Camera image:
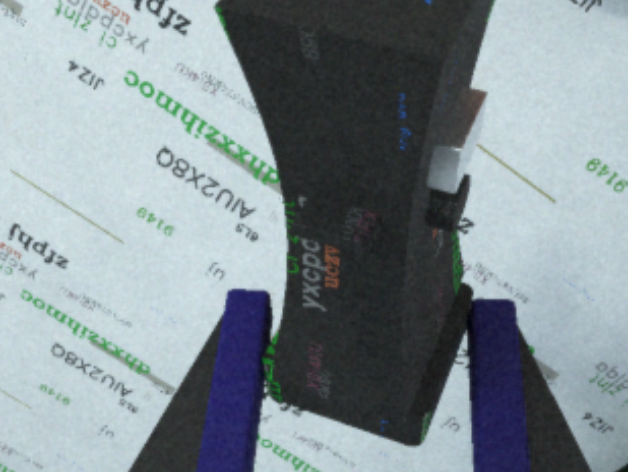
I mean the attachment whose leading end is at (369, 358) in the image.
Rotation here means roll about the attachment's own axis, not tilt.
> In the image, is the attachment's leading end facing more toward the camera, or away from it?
Away

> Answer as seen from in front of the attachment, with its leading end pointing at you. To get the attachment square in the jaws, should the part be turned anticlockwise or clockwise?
Clockwise
